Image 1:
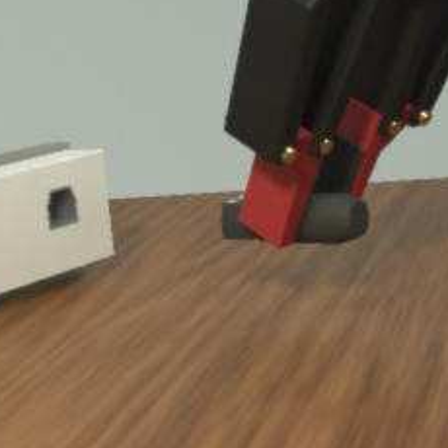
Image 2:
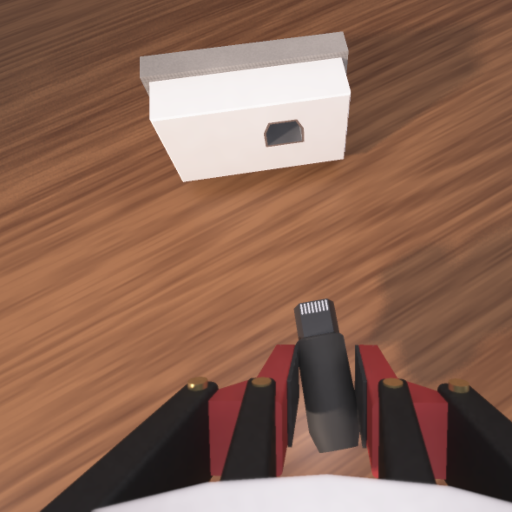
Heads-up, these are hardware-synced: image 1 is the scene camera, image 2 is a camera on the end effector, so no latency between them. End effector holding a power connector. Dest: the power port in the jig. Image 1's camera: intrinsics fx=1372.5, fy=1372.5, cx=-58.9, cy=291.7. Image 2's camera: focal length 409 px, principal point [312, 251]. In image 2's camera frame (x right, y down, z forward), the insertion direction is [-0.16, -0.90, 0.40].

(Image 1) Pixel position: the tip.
[233, 216]

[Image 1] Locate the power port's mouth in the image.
[62, 207]

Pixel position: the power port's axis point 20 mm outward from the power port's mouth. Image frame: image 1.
[104, 207]

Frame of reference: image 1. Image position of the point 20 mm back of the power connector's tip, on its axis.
[286, 217]

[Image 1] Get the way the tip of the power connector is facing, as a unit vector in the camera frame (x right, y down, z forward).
[-0.69, -0.06, 0.72]

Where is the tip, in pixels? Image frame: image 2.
[313, 305]

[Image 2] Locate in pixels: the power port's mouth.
[283, 133]

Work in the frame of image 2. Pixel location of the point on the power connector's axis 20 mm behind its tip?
[323, 364]

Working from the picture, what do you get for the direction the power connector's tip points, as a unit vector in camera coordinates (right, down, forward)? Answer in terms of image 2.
[-0.16, -0.90, 0.40]

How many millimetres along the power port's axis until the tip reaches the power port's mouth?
73.5 mm

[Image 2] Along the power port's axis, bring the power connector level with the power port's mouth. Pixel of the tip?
[284, 136]

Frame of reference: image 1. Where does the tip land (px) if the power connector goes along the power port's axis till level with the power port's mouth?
[62, 213]

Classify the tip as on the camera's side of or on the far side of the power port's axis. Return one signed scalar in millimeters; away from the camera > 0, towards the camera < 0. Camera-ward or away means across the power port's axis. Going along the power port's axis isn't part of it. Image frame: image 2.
2.3

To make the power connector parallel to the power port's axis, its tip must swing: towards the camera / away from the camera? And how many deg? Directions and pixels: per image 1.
0°

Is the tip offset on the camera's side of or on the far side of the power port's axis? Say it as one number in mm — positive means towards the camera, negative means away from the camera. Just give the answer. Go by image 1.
-0.5
